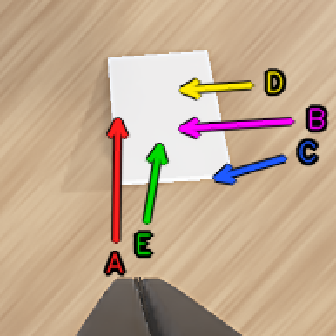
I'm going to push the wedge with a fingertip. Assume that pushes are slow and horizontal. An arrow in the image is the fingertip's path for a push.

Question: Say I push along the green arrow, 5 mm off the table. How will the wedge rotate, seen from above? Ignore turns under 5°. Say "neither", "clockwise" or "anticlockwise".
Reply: neither
